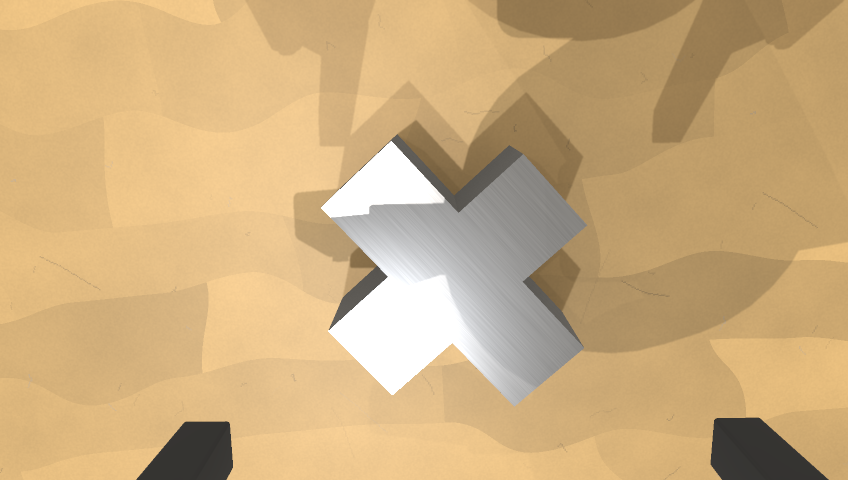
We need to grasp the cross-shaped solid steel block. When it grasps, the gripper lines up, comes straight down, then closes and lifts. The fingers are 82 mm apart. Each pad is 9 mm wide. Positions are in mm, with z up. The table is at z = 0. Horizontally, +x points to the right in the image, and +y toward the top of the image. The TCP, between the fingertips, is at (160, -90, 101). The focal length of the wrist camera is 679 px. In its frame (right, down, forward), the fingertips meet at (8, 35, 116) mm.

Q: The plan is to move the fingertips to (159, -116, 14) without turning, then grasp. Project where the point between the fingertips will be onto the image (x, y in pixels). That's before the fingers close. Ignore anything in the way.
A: (448, 378)

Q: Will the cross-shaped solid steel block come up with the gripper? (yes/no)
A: no
